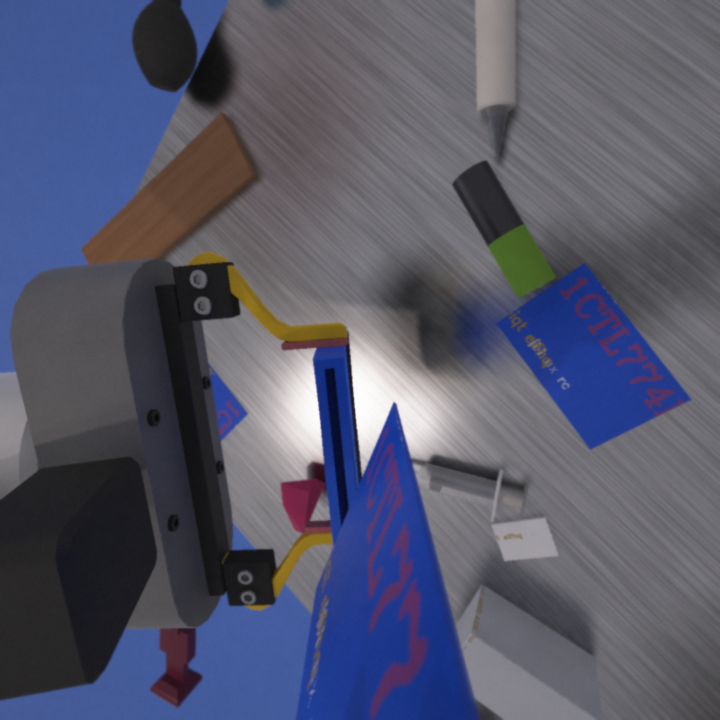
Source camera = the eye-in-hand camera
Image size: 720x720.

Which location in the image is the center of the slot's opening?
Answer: (339, 461)
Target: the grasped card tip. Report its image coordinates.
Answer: (354, 498)
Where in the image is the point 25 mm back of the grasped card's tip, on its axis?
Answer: (352, 560)
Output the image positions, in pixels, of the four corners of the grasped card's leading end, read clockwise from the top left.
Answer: (391, 406), (394, 407), (321, 584), (317, 583)
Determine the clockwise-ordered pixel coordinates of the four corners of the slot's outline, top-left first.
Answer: (324, 368), (334, 367), (352, 547), (343, 547)
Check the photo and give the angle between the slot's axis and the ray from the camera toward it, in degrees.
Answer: 24.9
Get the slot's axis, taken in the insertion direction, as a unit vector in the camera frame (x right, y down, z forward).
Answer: [-0.03, -0.20, 0.98]
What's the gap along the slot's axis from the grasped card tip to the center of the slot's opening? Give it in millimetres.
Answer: 18.1 mm
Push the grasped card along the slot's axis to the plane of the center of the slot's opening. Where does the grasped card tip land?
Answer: (353, 466)
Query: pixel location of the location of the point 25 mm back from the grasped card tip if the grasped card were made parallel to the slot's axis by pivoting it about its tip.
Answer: (357, 563)
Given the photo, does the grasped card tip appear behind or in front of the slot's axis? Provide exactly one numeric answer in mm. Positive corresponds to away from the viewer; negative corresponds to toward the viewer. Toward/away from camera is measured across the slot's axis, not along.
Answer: 1.6
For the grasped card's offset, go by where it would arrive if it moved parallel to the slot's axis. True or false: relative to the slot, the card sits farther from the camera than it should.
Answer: True
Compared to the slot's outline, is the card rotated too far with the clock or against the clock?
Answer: with
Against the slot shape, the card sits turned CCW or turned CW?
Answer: CW
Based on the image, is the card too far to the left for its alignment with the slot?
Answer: No
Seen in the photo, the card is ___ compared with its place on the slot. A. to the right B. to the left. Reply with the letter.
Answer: A
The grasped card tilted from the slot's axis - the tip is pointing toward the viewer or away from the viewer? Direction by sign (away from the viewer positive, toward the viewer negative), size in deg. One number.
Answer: 1.8
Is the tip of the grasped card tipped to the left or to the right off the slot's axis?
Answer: Right
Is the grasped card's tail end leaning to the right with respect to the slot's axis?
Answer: No
